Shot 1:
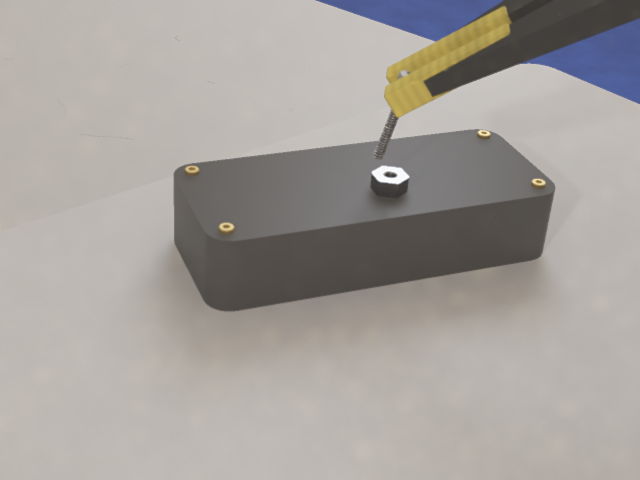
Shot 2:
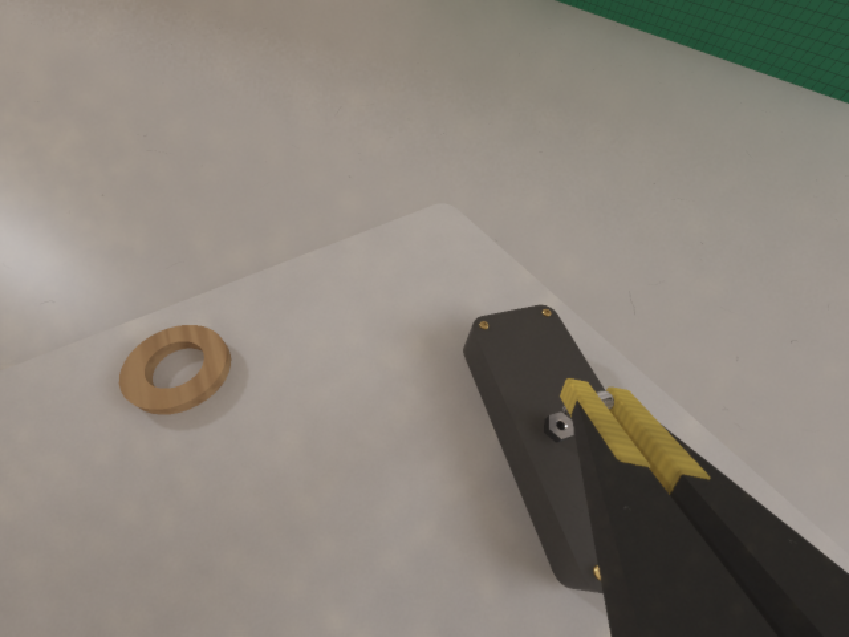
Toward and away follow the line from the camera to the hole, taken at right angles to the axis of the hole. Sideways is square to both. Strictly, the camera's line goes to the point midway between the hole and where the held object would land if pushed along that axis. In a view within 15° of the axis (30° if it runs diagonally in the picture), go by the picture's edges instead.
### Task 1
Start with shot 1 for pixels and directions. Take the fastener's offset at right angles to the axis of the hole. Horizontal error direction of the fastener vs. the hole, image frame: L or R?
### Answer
L

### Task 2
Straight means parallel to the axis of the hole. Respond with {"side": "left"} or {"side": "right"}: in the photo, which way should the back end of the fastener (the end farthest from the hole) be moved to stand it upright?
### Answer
{"side": "left"}

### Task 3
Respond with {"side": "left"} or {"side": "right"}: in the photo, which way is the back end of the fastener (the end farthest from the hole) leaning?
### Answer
{"side": "right"}

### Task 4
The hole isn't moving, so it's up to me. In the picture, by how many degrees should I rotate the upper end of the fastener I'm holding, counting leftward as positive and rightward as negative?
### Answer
14°
